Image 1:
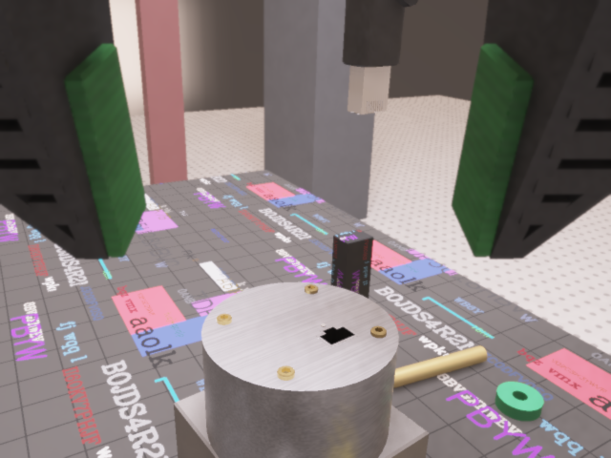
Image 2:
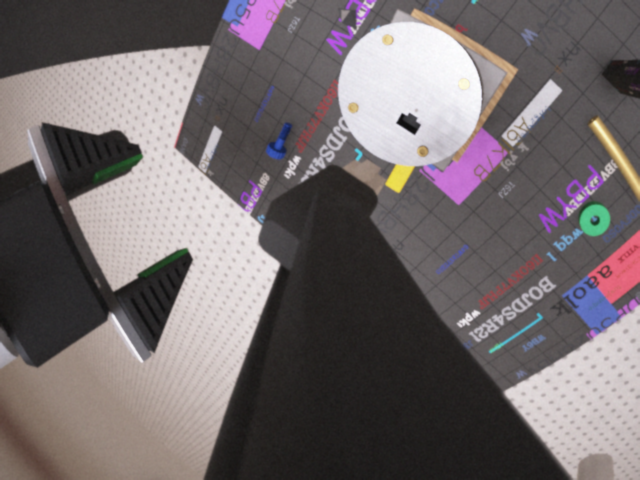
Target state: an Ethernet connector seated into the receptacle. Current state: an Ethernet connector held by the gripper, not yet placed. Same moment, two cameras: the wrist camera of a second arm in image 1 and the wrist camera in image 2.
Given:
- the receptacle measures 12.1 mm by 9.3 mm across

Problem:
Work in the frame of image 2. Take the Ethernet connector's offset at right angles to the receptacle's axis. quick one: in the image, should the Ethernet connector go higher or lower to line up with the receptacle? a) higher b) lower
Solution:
a

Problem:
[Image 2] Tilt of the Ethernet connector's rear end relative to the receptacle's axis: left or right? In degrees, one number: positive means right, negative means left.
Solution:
-2

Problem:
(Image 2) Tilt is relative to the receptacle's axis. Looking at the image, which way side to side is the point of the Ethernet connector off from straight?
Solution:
Right
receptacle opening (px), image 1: (337, 335)
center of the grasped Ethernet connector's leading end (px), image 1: (367, 111)
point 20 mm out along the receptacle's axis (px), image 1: (340, 289)
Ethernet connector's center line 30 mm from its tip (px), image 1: (374, 13)
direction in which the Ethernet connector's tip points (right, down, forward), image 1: [-0.03, 0.91, 0.41]
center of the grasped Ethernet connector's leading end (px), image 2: (366, 177)
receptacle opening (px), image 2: (408, 123)
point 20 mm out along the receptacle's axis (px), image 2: (398, 130)
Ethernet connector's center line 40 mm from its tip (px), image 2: (300, 232)
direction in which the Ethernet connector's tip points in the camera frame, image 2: [0.47, -0.45, 0.76]
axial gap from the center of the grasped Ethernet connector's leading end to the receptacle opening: 84.4 mm
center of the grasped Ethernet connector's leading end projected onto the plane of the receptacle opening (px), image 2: (420, 131)
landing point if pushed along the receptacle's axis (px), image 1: (351, 329)

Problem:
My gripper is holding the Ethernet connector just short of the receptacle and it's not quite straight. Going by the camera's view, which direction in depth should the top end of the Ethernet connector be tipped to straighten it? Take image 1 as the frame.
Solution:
Away from the camera
